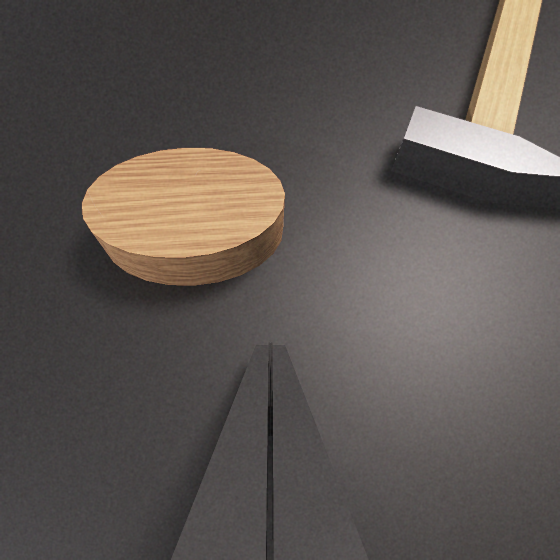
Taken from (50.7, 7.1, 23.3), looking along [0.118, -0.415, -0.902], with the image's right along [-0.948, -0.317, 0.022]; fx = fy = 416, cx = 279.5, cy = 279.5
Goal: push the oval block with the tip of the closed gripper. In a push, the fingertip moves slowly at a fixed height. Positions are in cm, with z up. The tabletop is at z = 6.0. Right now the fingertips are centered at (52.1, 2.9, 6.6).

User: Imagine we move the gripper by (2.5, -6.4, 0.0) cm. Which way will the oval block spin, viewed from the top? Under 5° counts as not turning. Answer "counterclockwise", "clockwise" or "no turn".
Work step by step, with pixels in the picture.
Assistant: The push goes from (270, 356) to (263, 216).
In the picture, it goes mostly up.
The center of mass is at (190, 216). Projected to the push's height, it's at (192, 225).
The push's line passes right of the center of mass.
Pushing up, right of the center of mass, turns it counterclockwise.
Answer: counterclockwise
